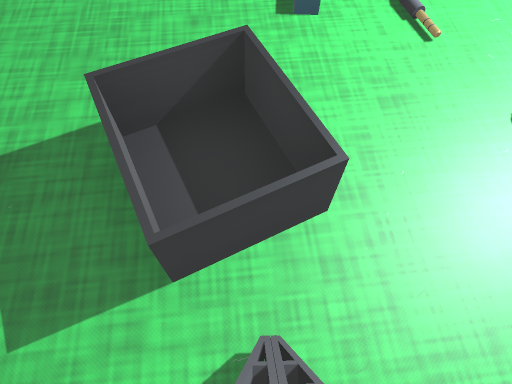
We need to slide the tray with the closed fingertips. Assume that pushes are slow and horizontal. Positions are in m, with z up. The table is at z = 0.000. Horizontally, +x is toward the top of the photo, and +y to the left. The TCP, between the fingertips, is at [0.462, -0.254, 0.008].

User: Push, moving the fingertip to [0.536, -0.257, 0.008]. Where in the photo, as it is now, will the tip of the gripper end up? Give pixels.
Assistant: [273, 203]

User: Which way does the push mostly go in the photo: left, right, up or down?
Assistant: up

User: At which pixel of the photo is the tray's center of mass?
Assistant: [213, 152]

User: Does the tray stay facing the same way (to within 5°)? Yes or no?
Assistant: No
